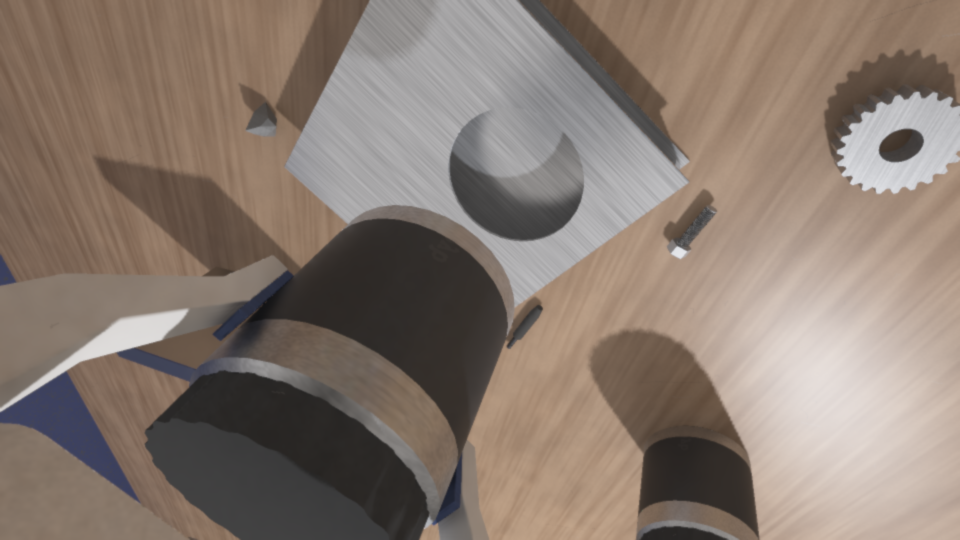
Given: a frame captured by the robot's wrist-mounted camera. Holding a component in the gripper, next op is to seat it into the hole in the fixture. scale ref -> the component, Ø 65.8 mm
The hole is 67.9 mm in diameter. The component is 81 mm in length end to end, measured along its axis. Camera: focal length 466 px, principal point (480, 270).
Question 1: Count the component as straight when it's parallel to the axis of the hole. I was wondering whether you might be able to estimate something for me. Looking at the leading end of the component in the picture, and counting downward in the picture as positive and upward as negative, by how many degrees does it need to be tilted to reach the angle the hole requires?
+2°

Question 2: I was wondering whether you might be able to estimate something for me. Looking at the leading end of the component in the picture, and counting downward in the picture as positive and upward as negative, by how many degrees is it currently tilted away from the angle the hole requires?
-2°

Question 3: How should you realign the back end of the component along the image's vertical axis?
Tilt it up

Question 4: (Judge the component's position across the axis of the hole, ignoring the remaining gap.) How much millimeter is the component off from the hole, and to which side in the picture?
5.4 mm to the left

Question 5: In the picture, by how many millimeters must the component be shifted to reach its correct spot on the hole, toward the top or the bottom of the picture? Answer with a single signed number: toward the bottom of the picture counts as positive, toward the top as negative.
-5.1 mm

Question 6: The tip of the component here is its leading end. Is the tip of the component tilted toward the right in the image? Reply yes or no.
no

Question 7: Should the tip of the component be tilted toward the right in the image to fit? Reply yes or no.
yes
